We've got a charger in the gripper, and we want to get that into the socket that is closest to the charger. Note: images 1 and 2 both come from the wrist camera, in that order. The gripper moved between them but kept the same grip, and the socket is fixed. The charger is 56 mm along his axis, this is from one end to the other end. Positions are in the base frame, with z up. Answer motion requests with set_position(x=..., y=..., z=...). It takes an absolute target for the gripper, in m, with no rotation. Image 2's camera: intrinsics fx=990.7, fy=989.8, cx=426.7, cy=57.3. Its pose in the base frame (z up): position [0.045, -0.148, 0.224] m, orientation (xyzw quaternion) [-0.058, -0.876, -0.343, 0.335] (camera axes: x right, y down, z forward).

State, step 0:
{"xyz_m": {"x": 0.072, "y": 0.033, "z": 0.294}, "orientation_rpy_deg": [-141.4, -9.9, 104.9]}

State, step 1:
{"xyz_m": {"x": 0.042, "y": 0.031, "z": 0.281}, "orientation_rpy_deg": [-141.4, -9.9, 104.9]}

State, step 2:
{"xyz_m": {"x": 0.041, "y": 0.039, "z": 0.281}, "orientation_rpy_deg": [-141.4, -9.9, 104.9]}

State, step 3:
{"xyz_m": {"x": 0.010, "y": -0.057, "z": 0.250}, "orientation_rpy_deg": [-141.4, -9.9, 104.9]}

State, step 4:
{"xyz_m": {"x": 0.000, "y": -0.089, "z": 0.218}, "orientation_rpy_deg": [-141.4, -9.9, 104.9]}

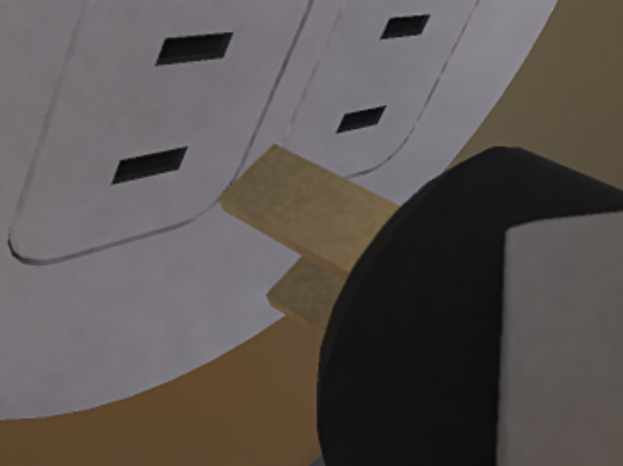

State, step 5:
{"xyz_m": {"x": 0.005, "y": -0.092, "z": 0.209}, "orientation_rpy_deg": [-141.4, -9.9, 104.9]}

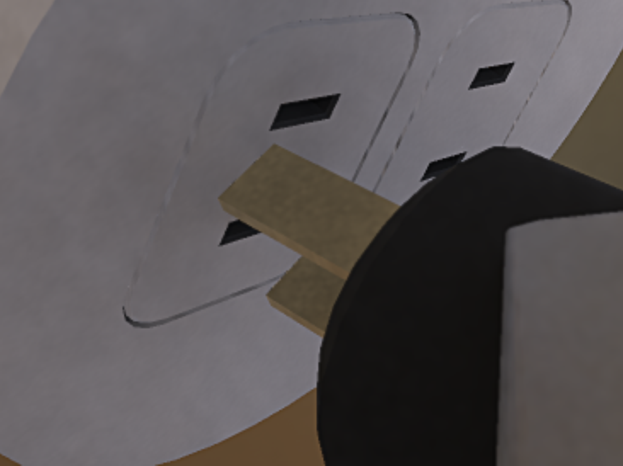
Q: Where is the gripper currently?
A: {"x": 0.005, "y": -0.092, "z": 0.209}
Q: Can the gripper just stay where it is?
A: set_position(x=0.005, y=-0.092, z=0.209)
